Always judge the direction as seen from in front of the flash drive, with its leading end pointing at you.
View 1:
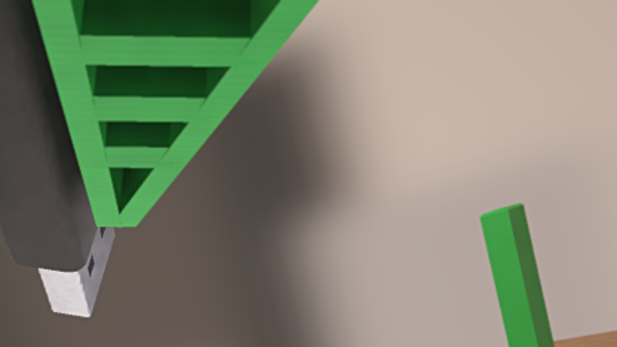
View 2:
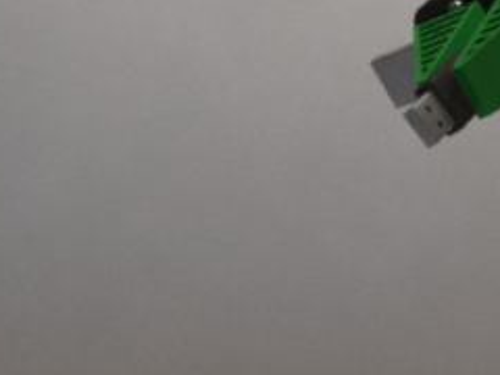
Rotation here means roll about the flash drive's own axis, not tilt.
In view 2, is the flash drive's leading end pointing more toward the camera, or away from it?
Toward

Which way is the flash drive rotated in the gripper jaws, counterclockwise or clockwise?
Counterclockwise
